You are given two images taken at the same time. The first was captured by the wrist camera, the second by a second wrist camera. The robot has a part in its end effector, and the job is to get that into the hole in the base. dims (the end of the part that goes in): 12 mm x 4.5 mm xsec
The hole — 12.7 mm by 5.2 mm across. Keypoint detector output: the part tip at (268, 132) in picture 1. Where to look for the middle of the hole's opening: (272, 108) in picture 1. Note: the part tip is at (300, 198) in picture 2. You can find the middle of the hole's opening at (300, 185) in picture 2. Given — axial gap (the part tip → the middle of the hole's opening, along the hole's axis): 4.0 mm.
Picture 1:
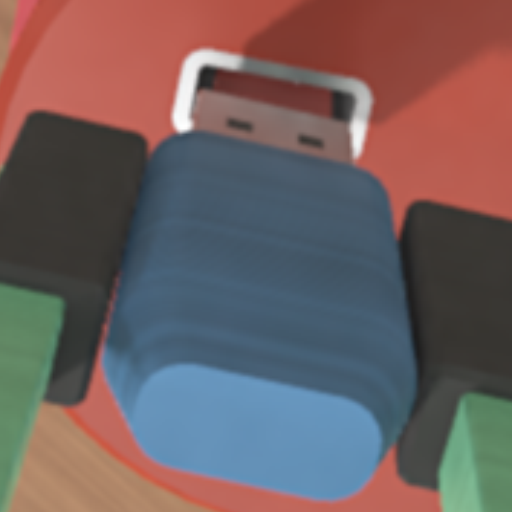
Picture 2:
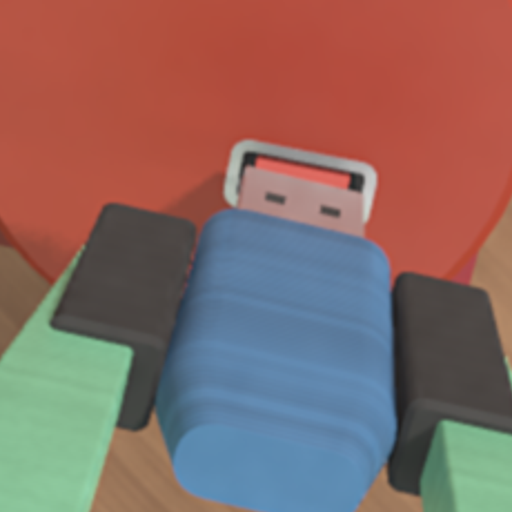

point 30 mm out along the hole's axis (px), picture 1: (258, 304)
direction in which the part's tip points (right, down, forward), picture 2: [0.04, -0.27, 0.96]
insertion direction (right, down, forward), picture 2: [0.03, -0.24, 0.97]
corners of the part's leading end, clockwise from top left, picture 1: (199, 87), (352, 123), (338, 177), (185, 142)
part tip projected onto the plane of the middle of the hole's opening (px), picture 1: (270, 112)
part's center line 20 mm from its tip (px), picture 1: (264, 249)
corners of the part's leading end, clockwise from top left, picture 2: (246, 164), (364, 193), (353, 233), (236, 204)

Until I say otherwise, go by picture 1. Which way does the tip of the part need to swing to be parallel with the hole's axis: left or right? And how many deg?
1° right

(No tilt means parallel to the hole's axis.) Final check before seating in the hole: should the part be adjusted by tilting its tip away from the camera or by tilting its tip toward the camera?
It should be adjusted by tilting its tip 2° toward the camera.
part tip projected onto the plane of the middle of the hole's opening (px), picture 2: (301, 182)
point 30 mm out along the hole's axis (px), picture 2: (286, 341)
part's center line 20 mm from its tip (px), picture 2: (287, 307)

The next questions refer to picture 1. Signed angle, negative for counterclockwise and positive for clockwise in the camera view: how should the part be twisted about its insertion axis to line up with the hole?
-2°

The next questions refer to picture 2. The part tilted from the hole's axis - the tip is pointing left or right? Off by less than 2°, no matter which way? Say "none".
none
